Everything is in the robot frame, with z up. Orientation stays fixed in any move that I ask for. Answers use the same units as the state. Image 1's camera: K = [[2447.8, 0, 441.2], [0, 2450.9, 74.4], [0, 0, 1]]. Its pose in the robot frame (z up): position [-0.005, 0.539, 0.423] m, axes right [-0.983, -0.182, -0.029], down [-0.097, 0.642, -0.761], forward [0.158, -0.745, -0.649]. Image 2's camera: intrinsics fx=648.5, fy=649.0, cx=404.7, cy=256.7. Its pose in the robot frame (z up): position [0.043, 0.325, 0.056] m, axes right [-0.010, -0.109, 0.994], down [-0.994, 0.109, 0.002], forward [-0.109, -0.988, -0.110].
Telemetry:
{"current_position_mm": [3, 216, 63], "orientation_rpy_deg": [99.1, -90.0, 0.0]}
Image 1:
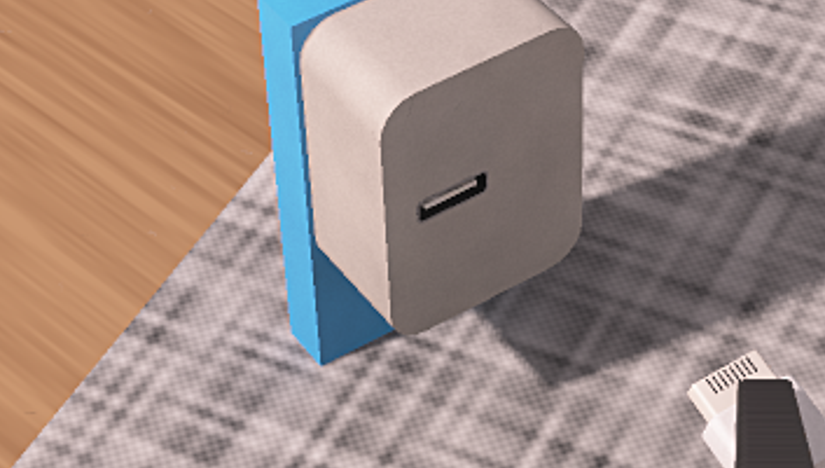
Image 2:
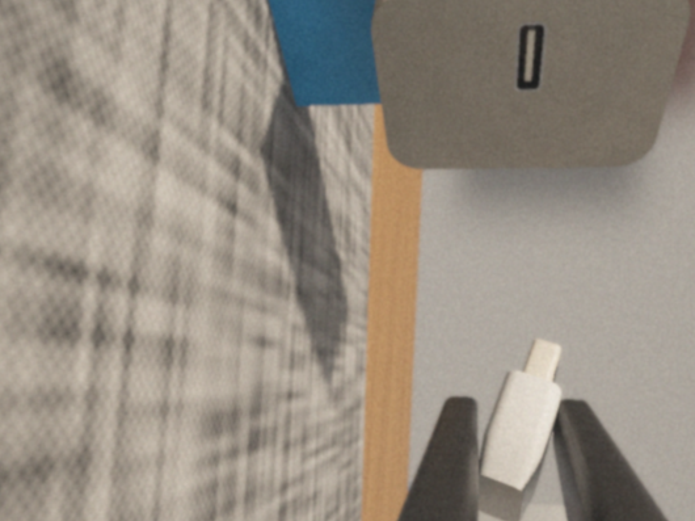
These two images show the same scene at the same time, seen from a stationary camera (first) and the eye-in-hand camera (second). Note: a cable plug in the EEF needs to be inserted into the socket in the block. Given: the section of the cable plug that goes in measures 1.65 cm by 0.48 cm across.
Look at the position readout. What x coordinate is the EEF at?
3 mm
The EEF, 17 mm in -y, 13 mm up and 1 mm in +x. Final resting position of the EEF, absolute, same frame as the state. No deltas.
[4, 199, 76]
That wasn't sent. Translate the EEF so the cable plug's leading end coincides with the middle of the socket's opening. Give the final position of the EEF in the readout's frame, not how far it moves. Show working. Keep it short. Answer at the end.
Now at [3, 216, 63]
Move by [61, -41, 0]
x: 3 + 61 = 64
y: 216 - 41 = 175
z: 63 + 0 = 63
=> [64, 175, 63]
